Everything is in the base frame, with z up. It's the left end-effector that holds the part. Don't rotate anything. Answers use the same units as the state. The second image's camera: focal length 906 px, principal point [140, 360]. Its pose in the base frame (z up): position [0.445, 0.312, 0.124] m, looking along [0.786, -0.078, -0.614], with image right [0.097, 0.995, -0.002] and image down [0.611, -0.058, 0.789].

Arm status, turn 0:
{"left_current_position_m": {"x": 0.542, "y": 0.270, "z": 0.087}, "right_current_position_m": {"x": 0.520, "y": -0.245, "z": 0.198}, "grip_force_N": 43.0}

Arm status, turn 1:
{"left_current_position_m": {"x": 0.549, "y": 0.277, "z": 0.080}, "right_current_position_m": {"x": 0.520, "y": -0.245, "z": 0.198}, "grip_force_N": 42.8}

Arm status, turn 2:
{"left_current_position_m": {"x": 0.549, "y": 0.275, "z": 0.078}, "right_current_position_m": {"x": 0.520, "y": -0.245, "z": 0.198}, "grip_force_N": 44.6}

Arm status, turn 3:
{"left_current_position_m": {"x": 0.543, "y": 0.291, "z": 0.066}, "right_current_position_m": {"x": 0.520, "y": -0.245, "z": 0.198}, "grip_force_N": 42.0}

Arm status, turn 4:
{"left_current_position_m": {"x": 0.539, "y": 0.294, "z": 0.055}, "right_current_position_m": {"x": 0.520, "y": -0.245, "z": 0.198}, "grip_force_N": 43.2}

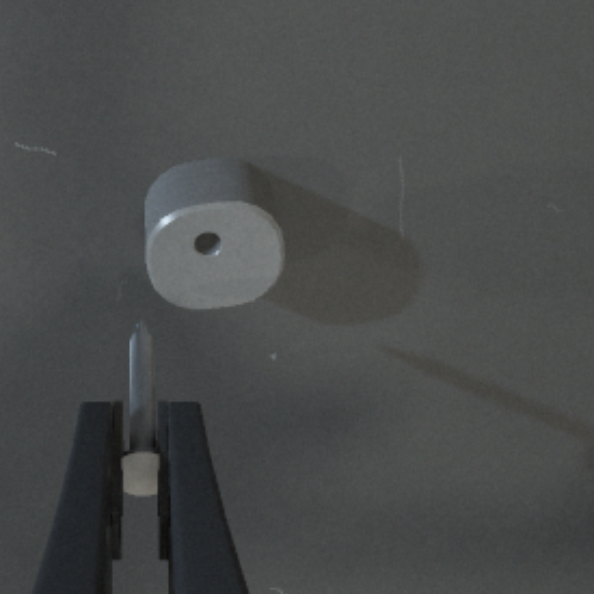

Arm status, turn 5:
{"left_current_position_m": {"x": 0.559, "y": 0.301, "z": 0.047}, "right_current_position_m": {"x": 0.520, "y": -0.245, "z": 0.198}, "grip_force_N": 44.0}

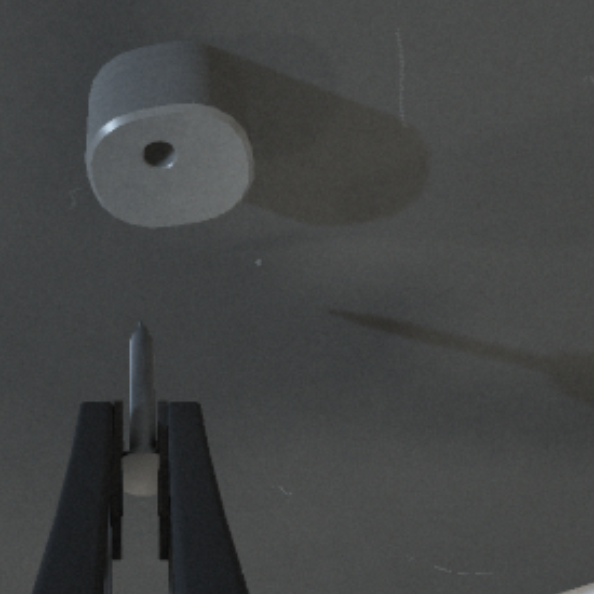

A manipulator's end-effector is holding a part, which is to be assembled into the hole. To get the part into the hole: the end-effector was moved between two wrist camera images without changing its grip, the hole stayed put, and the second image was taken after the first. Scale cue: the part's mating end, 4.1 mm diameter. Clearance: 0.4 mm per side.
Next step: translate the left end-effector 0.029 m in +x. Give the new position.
{"x": 0.588, "y": 0.301, "z": 0.047}
